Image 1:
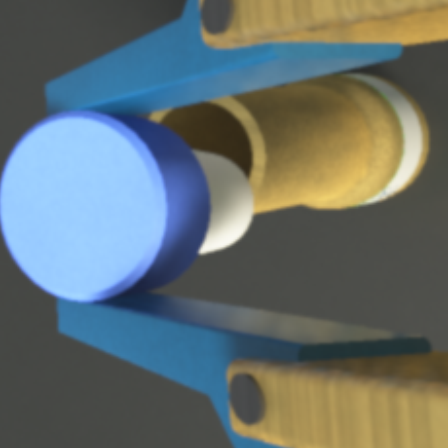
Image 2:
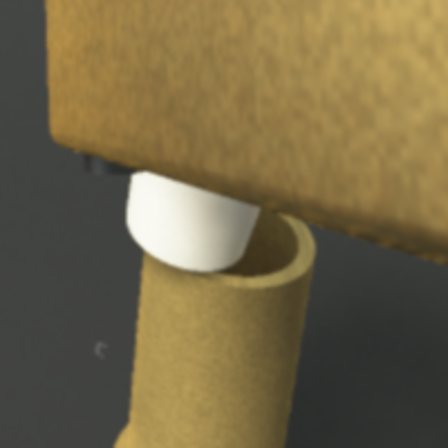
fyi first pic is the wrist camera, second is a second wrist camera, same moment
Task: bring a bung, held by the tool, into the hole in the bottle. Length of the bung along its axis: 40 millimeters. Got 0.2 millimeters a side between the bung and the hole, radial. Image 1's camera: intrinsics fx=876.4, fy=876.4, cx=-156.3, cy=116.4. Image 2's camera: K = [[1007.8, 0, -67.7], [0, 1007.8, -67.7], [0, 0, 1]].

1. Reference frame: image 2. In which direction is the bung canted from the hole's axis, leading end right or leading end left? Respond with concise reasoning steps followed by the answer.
Leading end at (185,227)
10 mm back along its center line: (200,169)
If it were straight, that would be at (192,165)
The difference has a component of 8.9 px right
At about 7.85 px/mm, that's 8.9 / 7.85 = 1.1 mm
Its rear end leans asin(1.1 / 10) = 6° that way, so its leading end points left
=> Left

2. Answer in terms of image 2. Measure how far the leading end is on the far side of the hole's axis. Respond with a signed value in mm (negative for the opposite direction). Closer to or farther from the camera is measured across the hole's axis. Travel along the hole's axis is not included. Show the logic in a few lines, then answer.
Image 2: leading end at (185,227), hole at (229,232)
Image 1: leading end at (204,201), hole at (199,155)
Let g be the gap along the axis, d the offset away from image 2's camera, and s the offset to the right in image 2
s ≈ -5.8 mm
In image 2 it looks -0.5 mm out along the axis: 0.81 g + 0.58 d + 0.01 s = -0.5
In image 1 it looks 7.7 mm across the axis (down is positive): -0.51 d - 0.86 s = 7.7
Solving: g = 3.3 mm, d = -5.3 mm
=> -5.3

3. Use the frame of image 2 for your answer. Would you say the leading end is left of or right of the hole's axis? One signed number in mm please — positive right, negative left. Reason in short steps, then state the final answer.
Leading end at (185,227), hole at (229,232)
Gap along the axis ≈ 3.2 mm
Pushed straight in, it lands at (183,247)
Its miss has a component of 43.9 px left
Scale that way ≈ 7.53 px/mm
Offset = 43.9 / 7.53 = 5.8 mm
=> -5.8

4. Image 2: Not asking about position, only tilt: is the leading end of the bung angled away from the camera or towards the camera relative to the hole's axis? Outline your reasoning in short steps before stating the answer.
If it were straight, the bung would be seen about 54° from end-on
It's seen about 51° from end-on
Its rear end leans 54 - 51 = 3° towards the camera, so its leading end points away from the camera
=> Away
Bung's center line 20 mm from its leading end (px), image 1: (145,202)
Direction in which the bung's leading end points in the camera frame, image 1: [0.72, 0.05, 0.69]
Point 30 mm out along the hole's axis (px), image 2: (252,41)
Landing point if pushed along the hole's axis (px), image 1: (214,199)

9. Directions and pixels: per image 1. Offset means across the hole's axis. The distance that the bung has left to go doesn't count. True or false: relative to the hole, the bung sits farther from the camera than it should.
False

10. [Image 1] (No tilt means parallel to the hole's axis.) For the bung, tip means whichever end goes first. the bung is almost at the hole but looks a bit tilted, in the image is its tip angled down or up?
its tip is angled down.

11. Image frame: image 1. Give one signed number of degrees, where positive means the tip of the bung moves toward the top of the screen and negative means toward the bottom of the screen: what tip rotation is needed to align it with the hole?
4
